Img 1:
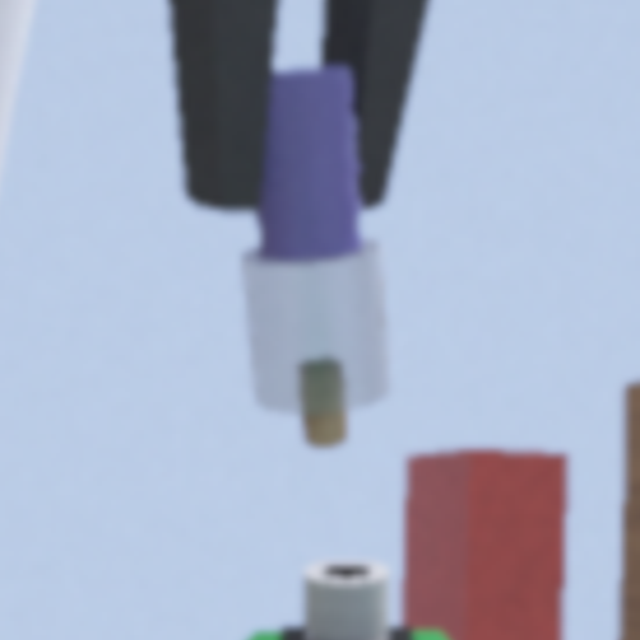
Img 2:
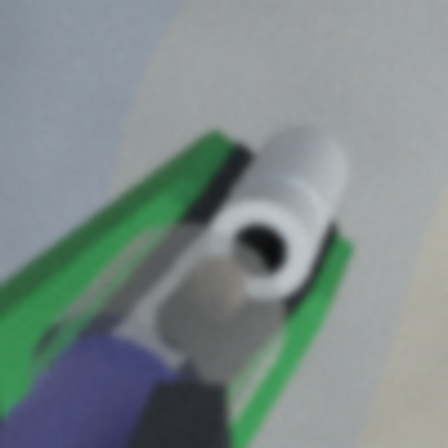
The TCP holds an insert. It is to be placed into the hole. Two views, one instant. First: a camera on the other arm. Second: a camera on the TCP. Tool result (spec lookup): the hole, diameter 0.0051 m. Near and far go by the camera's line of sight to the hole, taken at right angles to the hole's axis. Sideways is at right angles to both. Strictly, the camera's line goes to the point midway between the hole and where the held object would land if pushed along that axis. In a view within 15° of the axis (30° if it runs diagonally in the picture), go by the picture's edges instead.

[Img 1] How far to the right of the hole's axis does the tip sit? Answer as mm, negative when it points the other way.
-2.0
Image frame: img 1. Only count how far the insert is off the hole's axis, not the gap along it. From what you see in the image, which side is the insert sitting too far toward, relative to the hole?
The left
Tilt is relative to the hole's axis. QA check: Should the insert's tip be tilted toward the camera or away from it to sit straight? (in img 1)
The tip should be tilted 9° toward the camera.
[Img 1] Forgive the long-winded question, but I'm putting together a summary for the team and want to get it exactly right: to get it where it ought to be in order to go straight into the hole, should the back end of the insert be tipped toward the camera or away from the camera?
Away
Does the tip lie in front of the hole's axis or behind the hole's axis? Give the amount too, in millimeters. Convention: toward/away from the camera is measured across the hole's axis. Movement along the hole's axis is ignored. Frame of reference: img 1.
behind, 1.8 mm
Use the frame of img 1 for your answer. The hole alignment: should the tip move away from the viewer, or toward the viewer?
toward
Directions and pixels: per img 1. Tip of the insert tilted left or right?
Right
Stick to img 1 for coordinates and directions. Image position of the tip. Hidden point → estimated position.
[326, 441]
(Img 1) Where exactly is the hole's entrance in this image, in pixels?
[346, 571]
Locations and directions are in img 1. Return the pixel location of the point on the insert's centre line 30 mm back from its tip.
[302, 143]
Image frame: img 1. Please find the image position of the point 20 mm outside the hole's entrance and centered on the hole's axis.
[346, 375]
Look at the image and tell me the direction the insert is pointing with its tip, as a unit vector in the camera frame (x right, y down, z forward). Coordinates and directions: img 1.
[0.07, 0.91, 0.40]
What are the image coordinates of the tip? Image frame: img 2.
[221, 278]
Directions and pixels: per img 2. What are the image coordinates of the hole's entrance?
[259, 250]
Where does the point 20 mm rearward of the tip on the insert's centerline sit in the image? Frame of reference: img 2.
[117, 406]
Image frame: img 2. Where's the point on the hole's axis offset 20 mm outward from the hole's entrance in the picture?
[209, 348]
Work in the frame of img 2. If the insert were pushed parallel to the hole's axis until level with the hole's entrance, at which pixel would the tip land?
[253, 220]
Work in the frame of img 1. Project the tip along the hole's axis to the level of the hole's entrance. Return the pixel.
[326, 566]
